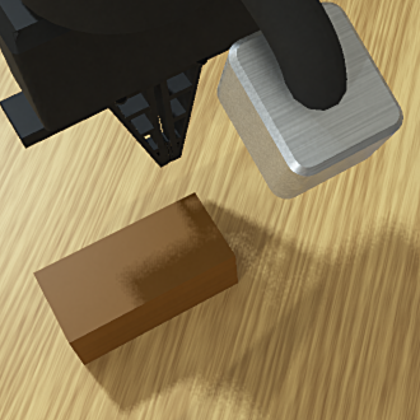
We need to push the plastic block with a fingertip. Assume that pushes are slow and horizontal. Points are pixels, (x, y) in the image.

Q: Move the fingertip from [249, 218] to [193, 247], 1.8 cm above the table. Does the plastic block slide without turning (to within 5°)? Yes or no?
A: Yes
